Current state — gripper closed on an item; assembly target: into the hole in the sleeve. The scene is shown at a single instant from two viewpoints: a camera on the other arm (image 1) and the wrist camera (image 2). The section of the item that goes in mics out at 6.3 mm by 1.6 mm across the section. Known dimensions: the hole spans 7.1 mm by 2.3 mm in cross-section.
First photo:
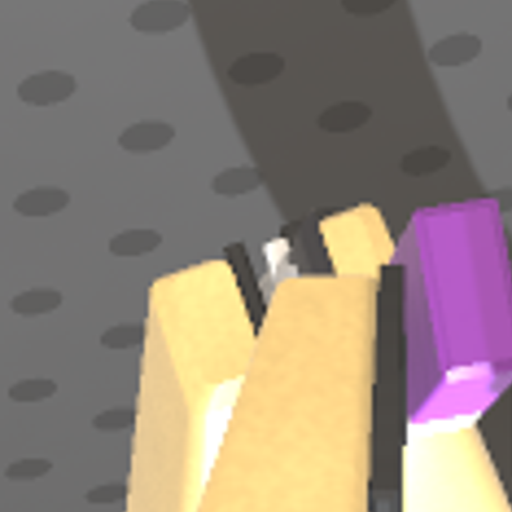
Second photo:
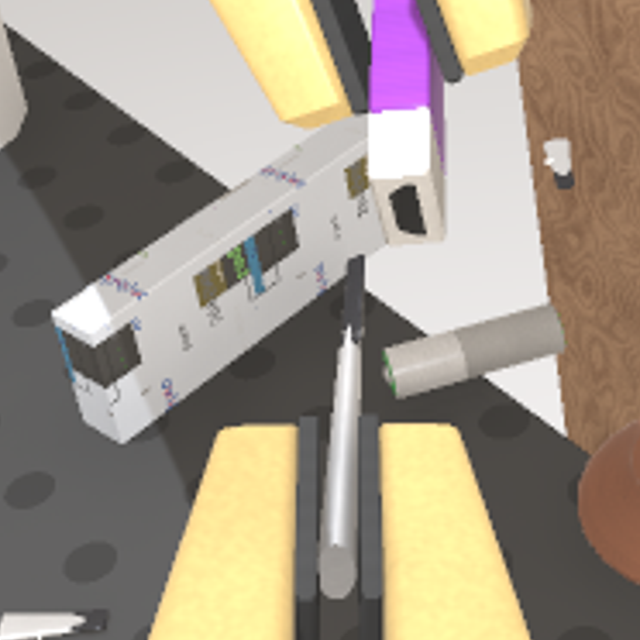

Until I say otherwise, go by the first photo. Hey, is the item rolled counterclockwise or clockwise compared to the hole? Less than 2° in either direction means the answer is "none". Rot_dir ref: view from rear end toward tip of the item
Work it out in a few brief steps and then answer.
Across its tip, its midline runs from (304, 213) to (334, 299)
Matched to the hole, that would run from (311, 211) to (326, 301)
So it's rolled about 10° clockwise
So: clockwise
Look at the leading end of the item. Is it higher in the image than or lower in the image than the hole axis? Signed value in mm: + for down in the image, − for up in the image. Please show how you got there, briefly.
Tip at (319, 256), hole at (420, 358)
Gap along the axis ≈ 0.2 mm
Pushed straight in, it lands at (319, 255)
Its miss has a component of 100.3 px up in the image
Scale that way ≈ 15.09 px/mm
Offset = 100.3 / 15.09 = 6.6 mm
So: -6.6
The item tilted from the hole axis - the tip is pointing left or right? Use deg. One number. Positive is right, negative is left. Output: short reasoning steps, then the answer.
Tip at (319, 256)
10 mm back along its center line: (304, 286)
If it were straight, that would be at (307, 285)
The difference has a component of 3.5 px left
At about 13.85 px/mm, that's 3.5 / 13.85 = 0.3 mm
Its rear end leans asin(0.3 / 10) = 2° that way, so its tip points right
So: 2
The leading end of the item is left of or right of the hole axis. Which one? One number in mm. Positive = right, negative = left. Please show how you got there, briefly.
Tip at (319, 256), hole at (420, 358)
Gap along the axis ≈ 0.2 mm
Pushed straight in, it lands at (319, 255)
Its miss has a component of 103.2 px left
Scale that way ≈ 14.73 px/mm
Offset = 103.2 / 14.73 = 7.0 mm
So: -7.0
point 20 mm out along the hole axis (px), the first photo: (388, 404)
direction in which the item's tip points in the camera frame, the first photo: [0.16, -0.42, -0.89]
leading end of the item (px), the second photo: (355, 274)
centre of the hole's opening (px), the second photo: (407, 211)
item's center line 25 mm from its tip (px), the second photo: (337, 548)
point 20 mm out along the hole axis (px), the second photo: (404, 427)
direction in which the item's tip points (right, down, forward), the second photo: [0.04, -0.72, 0.69]
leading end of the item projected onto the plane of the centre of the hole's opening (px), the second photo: (355, 272)
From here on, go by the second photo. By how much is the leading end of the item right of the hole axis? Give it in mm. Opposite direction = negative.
-4.2
